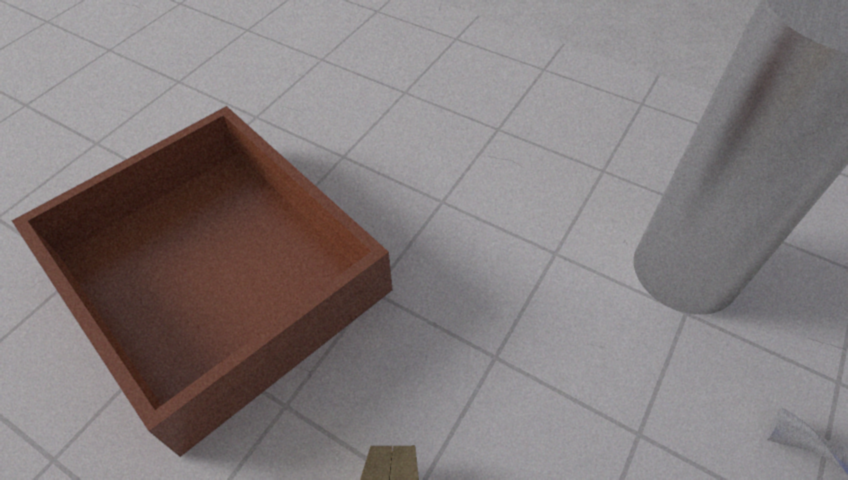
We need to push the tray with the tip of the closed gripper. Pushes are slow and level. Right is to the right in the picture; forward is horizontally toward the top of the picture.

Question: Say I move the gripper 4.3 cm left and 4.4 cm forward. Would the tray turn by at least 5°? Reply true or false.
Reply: false

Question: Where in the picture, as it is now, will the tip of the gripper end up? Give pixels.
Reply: (269, 328)
